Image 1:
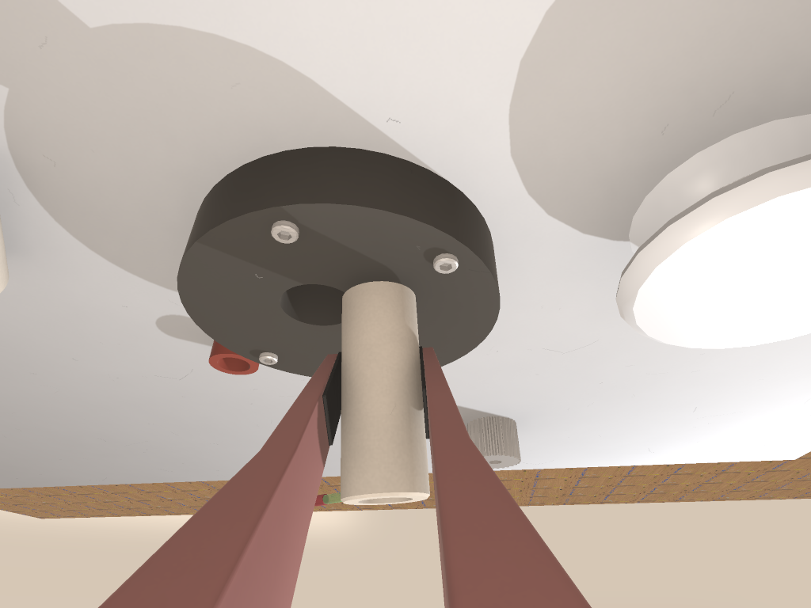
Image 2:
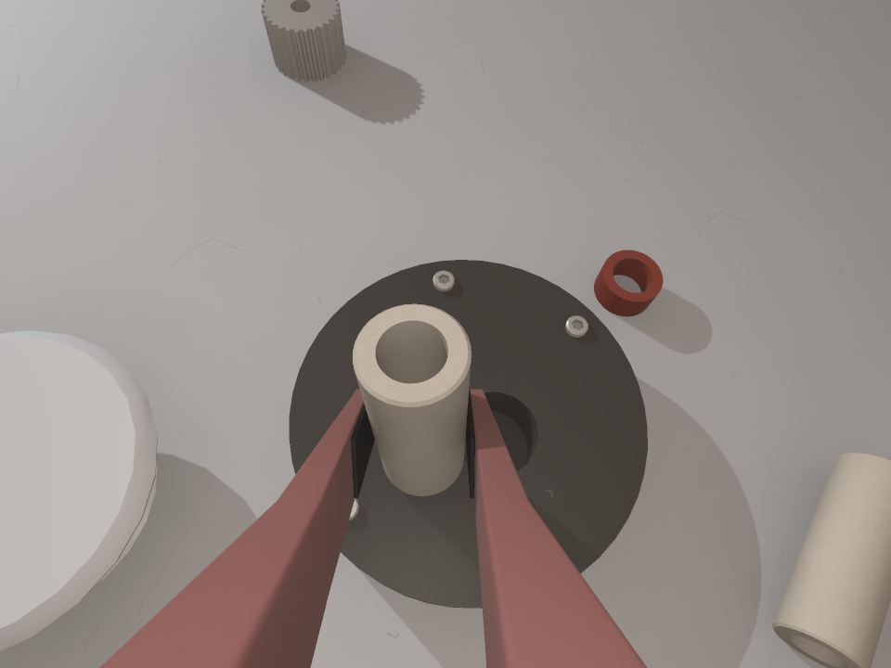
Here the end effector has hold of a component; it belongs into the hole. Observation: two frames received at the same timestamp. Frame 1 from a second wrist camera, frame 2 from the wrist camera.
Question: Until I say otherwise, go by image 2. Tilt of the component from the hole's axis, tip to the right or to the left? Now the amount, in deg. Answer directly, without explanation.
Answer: right, 5 degrees

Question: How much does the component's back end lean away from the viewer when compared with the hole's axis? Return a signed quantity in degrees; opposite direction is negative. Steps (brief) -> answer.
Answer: If it were straight, the component would be seen about 14° from end-on
It's seen about 20° from end-on
Its back end leans 20 - 14 = 6° away from the viewer, so its tip points toward the viewer
Final answer: 6

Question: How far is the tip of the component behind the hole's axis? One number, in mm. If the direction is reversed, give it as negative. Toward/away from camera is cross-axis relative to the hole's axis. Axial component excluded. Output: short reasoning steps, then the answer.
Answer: Image 2: tip at x=423, y=455, hole at x=495, y=432
Image 1: tip at x=379, y=299, hole at x=318, y=306
Let g be the gap along the axis, d the offset away from image 2's camera, and s the offset to the right in image 2
s ≈ -16.4 mm
In image 2 it looks -13.2 mm out along the axis: 0.3 g + 0.94 d + 0.17 s = -13.2
In image 1 it looks -3.9 mm out along the axis: 0.84 g + 0.54 d = -3.9
Solving: g = 3.1 mm, d = -12.1 mm
Final answer: -12.1

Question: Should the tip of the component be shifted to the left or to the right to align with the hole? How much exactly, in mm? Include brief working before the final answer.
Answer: Tip at x=423, y=455, hole at x=495, y=432
Gap along the axis ≈ 3.1 mm
Pushed straight in, it lands at x=423, y=458
Its miss has a component of 63.0 px to the left
Scale that way ≈ 3.85 px/mm
Offset = 63.0 / 3.85 = 16.4 mm
Final answer: right, 16.4 mm

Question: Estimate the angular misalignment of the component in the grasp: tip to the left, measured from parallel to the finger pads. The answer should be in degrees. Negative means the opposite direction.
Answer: 0
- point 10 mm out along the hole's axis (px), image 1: x=314, y=335
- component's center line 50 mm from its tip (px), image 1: x=385, y=488
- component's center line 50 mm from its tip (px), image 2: x=412, y=358
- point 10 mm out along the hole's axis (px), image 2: x=501, y=421
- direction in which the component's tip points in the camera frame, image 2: [0.00, 0.52, 0.85]
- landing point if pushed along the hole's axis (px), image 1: x=379, y=290

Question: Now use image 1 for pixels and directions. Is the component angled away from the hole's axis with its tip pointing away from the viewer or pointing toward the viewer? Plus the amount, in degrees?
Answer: toward, 5 degrees

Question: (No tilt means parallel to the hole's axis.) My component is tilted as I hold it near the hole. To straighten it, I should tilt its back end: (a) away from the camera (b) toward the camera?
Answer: b

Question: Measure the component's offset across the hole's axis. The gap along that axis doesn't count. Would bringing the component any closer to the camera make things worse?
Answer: Yes

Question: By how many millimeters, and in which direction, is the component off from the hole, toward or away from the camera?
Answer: 10.8 mm toward the camera
